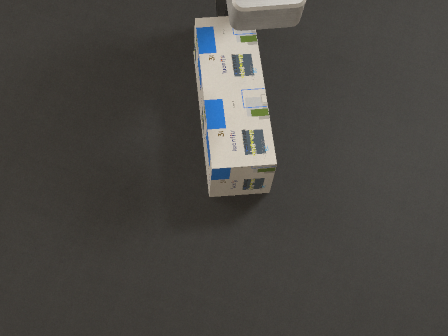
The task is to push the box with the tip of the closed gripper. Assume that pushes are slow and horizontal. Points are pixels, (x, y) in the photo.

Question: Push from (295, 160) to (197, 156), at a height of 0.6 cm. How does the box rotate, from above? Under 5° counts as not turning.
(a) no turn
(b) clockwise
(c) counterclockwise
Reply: b
